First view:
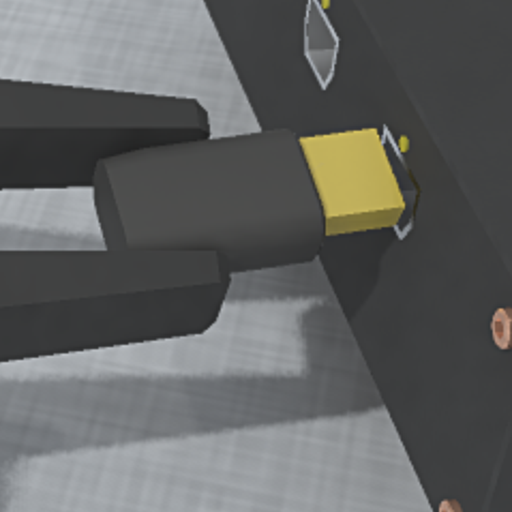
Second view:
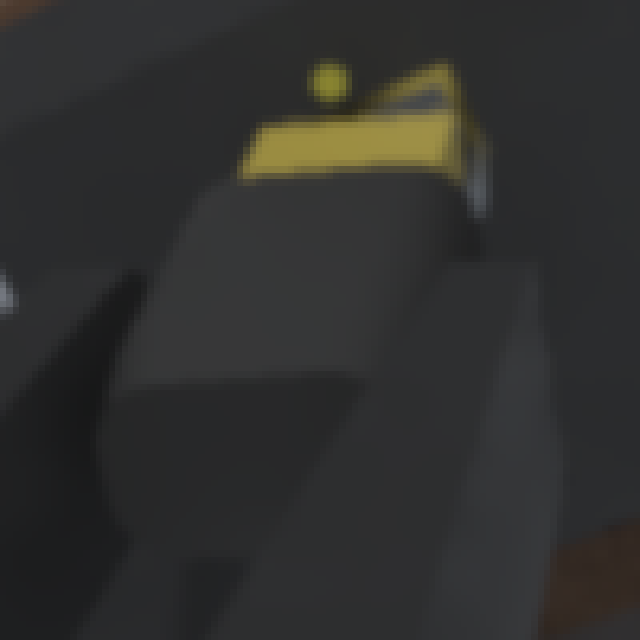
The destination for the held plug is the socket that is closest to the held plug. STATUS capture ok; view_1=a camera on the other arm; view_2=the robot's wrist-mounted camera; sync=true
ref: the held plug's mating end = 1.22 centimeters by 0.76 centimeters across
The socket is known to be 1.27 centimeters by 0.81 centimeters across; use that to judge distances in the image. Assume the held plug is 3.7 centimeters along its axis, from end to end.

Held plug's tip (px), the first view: (383, 183)
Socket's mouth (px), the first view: (396, 187)
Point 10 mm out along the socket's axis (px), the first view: (320, 192)
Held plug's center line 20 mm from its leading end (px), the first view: (235, 204)
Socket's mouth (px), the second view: (381, 175)
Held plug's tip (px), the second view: (368, 175)
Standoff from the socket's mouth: 1.8 mm
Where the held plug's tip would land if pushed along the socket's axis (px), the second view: (375, 163)
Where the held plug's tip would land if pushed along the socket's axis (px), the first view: (397, 182)

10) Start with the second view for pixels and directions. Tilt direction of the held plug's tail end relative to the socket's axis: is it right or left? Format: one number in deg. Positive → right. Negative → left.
5

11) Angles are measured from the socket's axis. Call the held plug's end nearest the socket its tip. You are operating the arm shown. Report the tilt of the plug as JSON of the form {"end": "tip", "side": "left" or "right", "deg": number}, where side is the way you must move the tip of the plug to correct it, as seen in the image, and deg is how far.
{"end": "tip", "side": "right", "deg": 5}

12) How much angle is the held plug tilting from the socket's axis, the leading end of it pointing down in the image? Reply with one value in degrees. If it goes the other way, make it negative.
1

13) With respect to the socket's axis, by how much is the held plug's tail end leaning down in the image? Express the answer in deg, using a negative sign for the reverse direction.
-1

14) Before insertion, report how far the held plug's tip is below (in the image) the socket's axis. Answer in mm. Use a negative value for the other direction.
-0.8

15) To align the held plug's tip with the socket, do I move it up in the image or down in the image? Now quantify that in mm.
0.8 mm down

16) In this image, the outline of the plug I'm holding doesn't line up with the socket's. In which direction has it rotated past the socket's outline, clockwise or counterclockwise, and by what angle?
Clockwise, 20°.

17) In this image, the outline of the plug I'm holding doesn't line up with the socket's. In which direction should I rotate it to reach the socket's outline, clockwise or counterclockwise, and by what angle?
Counterclockwise, 20°.

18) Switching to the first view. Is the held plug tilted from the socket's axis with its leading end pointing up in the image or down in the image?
Up

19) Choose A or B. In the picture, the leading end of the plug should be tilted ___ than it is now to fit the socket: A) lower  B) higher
A

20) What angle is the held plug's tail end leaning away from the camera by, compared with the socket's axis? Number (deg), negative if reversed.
-3
